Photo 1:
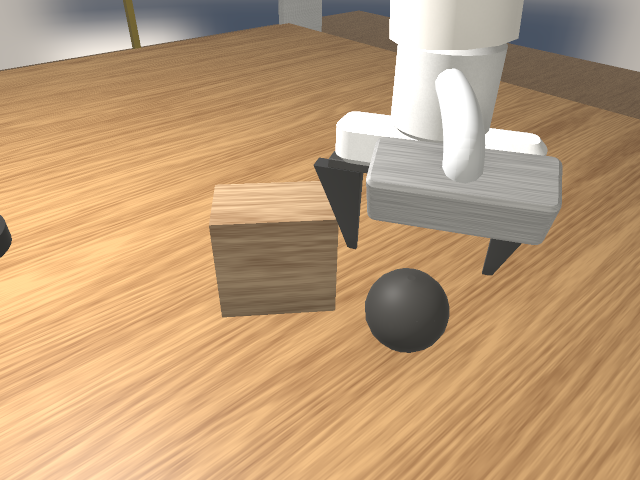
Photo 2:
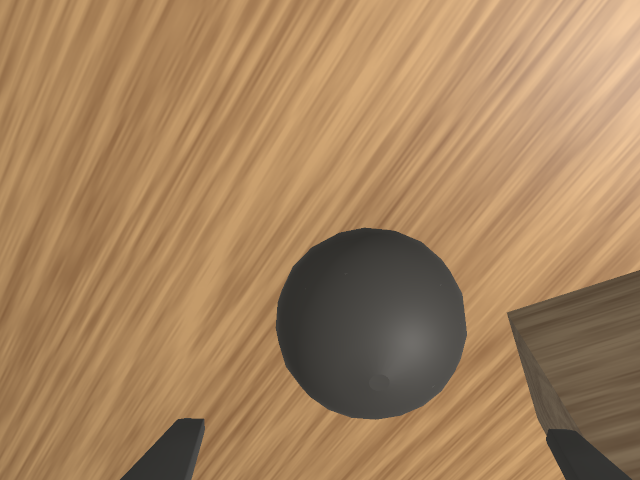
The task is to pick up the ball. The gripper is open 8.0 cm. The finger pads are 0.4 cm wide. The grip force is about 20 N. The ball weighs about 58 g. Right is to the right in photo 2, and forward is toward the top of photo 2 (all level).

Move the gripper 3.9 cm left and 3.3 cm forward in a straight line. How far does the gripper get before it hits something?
All the way
